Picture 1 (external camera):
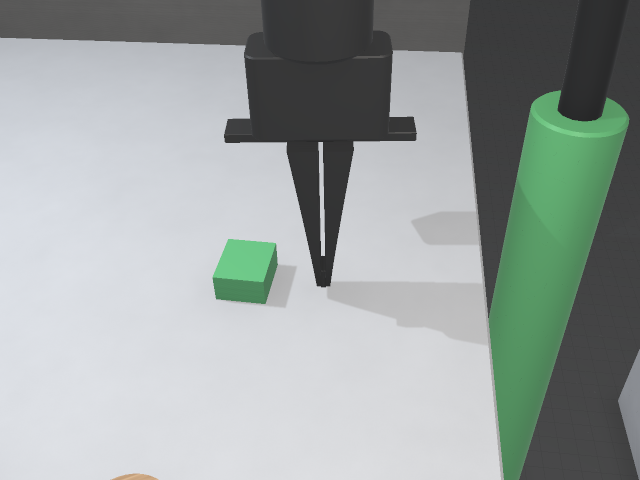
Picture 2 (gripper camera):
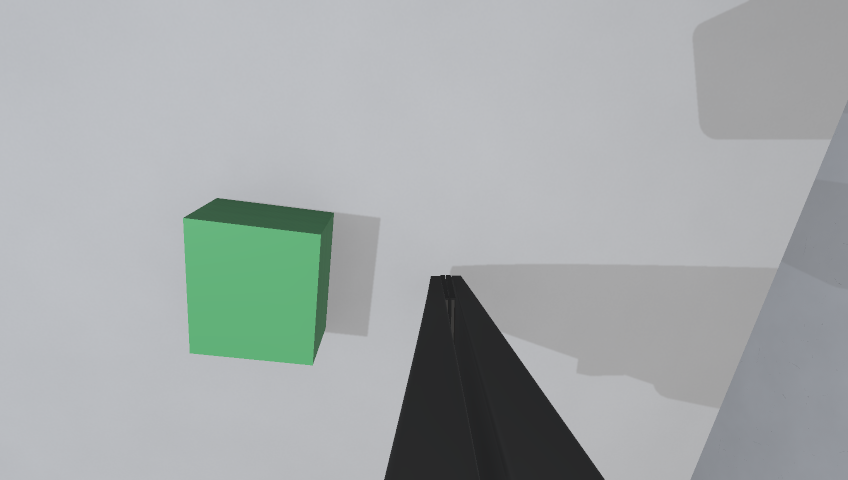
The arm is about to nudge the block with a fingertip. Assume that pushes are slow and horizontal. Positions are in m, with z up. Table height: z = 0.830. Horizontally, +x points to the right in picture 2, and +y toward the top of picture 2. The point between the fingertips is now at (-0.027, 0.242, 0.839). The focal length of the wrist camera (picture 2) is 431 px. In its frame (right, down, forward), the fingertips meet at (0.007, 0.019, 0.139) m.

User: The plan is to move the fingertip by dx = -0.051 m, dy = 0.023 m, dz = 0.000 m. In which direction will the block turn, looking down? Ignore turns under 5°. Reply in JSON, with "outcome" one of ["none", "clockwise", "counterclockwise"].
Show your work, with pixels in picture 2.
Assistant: The push goes from (445, 297) to (278, 232).
In picture 2, it goes mostly left.
The center of mass is at (264, 280).
The push's line passes above the center of mass.
Pushing left, above the center of mass, turns it counterclockwise.
Answer: {"outcome": "counterclockwise"}
